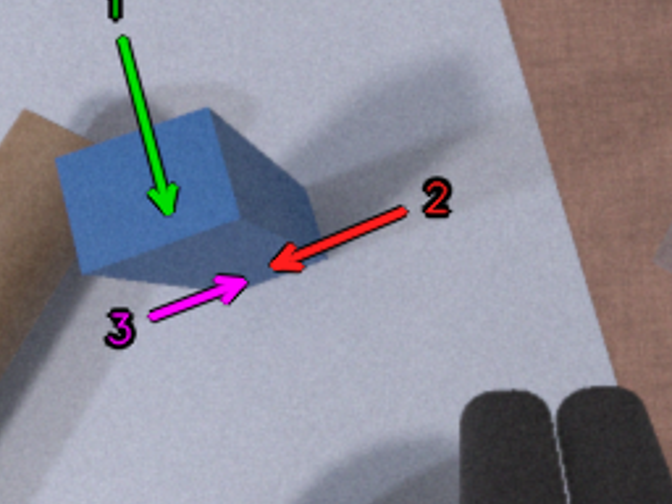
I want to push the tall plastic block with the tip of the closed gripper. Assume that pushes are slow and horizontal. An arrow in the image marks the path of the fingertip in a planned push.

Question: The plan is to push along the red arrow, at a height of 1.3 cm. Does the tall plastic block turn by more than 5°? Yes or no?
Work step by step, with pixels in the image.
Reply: The push goes from [402, 211] to [275, 265].
In the image, it goes mostly left.
The center of mass is at [223, 220]. Projected to the push's height, it's at [258, 235].
The push's line passes below the center of mass.
Pushing left, below the center of mass, turns it clockwise.
Answer: Yes
